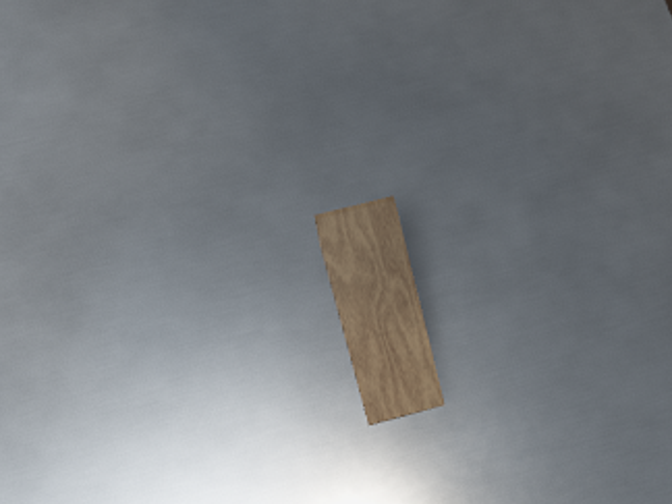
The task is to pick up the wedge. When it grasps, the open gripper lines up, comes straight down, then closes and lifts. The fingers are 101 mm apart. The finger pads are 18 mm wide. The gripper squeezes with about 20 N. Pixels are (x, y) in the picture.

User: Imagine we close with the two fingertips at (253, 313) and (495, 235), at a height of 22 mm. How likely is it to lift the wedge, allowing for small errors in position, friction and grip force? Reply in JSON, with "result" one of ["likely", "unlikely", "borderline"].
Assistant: {"result": "borderline"}
